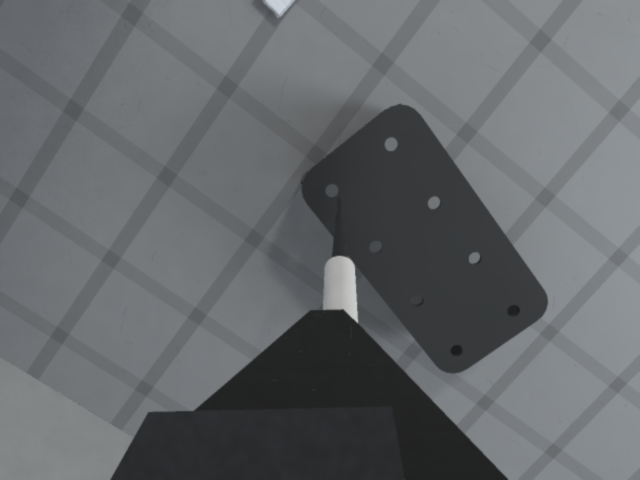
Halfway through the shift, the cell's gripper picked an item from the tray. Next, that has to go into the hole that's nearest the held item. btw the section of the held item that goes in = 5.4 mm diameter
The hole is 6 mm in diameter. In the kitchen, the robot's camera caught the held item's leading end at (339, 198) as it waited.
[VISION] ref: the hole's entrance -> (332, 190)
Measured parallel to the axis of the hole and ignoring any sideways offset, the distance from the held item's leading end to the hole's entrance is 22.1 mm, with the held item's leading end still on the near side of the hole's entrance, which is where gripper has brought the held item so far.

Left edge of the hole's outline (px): (325, 190)
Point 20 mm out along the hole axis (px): (334, 196)
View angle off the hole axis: 7°
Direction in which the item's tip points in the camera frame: [0.03, -0.52, 0.86]
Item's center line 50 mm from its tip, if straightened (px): (349, 222)
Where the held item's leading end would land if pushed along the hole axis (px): (336, 192)
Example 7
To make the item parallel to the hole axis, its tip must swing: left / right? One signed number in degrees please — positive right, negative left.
-3
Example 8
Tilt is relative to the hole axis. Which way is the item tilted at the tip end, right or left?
Right
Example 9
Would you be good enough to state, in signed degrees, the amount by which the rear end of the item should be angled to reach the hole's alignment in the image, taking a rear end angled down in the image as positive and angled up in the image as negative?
-18°
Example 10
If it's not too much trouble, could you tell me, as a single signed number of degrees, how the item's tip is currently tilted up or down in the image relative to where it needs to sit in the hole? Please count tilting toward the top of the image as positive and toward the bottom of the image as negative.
+18°
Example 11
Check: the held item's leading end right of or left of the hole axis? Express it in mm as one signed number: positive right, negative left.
1.9
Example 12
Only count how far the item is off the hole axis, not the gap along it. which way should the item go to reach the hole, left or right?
left
